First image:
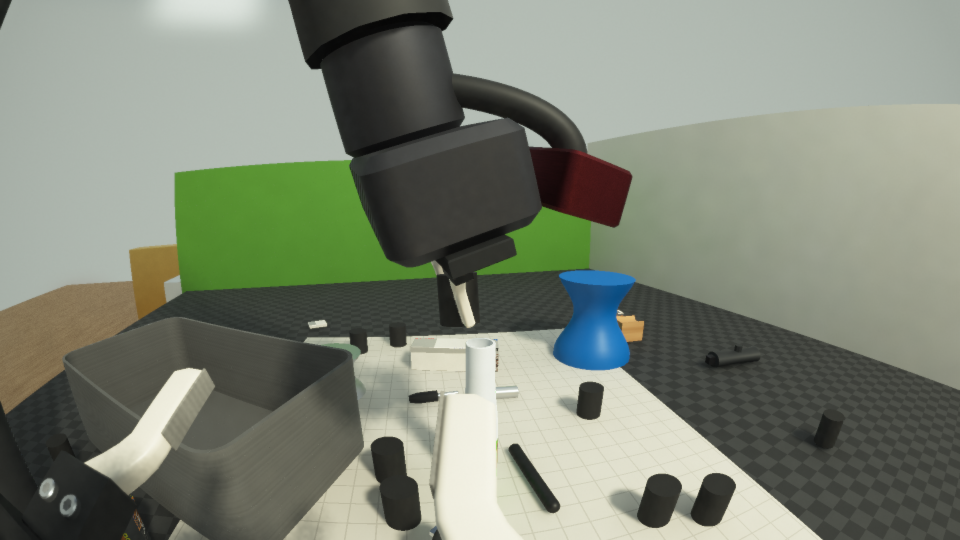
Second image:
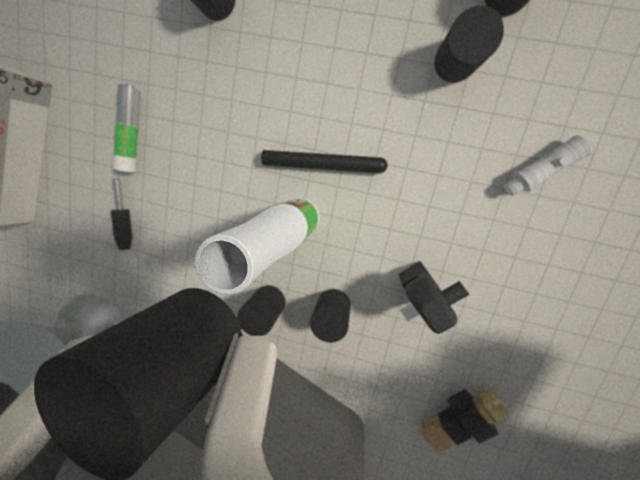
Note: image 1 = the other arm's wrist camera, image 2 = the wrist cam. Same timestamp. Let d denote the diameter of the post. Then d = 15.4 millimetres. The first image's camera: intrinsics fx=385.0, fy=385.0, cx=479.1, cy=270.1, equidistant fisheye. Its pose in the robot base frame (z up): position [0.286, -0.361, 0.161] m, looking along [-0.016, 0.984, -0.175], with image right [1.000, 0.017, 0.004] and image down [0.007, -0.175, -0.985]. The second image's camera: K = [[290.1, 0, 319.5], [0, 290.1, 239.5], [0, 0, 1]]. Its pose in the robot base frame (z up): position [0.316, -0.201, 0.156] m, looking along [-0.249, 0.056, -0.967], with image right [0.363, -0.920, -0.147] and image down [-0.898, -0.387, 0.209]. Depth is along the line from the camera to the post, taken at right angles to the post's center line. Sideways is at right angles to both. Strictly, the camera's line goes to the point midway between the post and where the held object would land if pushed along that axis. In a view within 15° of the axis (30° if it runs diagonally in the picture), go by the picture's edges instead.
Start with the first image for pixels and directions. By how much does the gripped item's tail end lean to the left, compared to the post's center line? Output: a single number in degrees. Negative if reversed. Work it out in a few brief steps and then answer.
Leading end at (460, 323)
10 mm back along its center line: (458, 302)
If it were straight, that would be at (460, 303)
The difference has a component of 1.3 px to the left
At about 2.07 px/mm, that's 1.3 / 2.07 = 0.6 mm
Its tail end leans asin(0.6 / 10) = 3° that way, so its leading end points to the right
=> +3

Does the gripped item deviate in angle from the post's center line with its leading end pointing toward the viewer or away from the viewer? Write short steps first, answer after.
If it were straight, the gripped item would be seen about 72° from end-on
It's seen about 80° from end-on
Its tail end leans 80 - 72 = 8° away from the viewer, so its leading end points toward the viewer
=> toward

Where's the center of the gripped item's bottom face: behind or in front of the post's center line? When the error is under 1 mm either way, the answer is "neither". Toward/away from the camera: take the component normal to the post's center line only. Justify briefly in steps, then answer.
The first image: leading end at (460, 323), post at (480, 342)
The second image: leading end at (203, 330), post at (223, 265)
Let g be the gap along the axis, d the offset away from the first image's camera, and s the offset to the right in the first image
s ≈ -10.1 mm
In the first image it looks 9.5 mm out along the axis: 0.93 g + 0.36 d + 0.01 s = 9.5
In the second image it looks 9.4 mm across the axis (down is positive): -0.78 d - 0.62 s = 9.4
Solving: g = 11.9 mm, d = -4.0 mm
=> in front

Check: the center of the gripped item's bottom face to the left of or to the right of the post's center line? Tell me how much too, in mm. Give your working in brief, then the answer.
Leading end at (460, 323), post at (480, 342)
Gap along the axis ≈ 11.8 mm
Pushed straight on, it lands at (460, 345)
Its miss has a component of 20.1 px to the left
Scale that way ≈ 2.0 px/mm
Offset = 20.1 / 2.0 = 10.0 mm
=> left, 10.0 mm

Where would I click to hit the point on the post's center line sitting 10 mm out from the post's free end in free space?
(480, 324)

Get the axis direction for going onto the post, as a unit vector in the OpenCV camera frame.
[0.00, 0.98, 0.18]

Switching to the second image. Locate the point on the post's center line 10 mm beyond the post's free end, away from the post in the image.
(201, 279)

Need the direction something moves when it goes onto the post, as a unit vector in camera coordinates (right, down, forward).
[0.15, -0.21, 0.97]

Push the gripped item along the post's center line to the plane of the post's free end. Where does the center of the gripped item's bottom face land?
(227, 306)

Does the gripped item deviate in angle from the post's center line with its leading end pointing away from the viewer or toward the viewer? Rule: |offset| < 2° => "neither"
toward

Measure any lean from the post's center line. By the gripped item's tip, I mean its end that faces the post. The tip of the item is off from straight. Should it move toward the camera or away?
away
